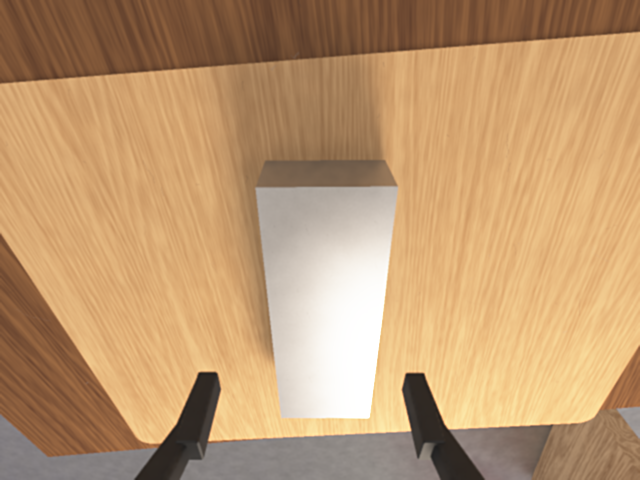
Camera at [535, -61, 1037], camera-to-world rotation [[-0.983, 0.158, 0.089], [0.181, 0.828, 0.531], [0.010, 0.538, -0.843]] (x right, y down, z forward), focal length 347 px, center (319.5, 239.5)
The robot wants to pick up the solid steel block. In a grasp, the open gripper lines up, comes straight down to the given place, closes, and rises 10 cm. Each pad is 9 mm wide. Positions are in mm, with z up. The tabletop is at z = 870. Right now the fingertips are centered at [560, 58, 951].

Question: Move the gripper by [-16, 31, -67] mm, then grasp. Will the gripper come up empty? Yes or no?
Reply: Yes
